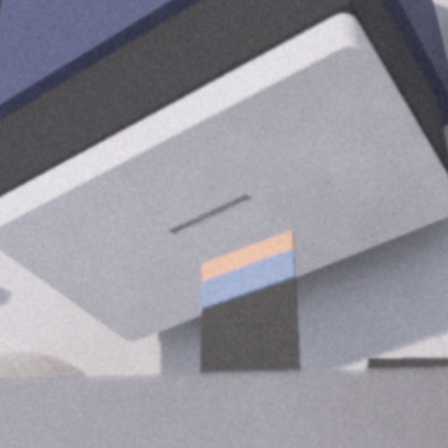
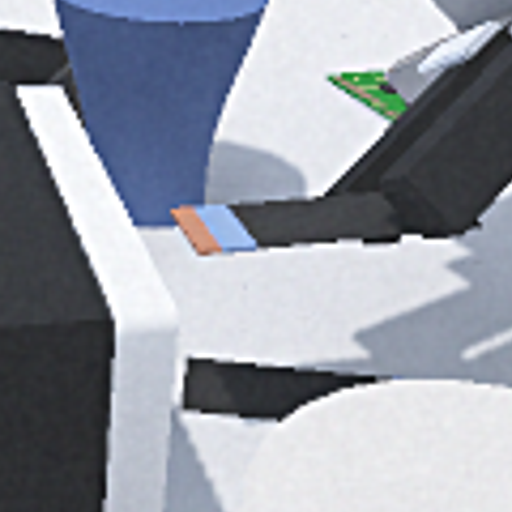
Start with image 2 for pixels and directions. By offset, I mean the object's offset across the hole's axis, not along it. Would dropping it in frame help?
Yes
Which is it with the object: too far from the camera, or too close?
Too far from the camera, 7.2 mm.
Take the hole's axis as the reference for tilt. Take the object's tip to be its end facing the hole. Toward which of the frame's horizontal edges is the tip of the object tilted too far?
Toward the bottom edge
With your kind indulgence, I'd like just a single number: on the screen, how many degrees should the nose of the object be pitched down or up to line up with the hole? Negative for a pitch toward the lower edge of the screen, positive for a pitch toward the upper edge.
+2°
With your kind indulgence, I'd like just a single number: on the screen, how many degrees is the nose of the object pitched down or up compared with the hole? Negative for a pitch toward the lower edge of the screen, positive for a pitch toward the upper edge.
-2°
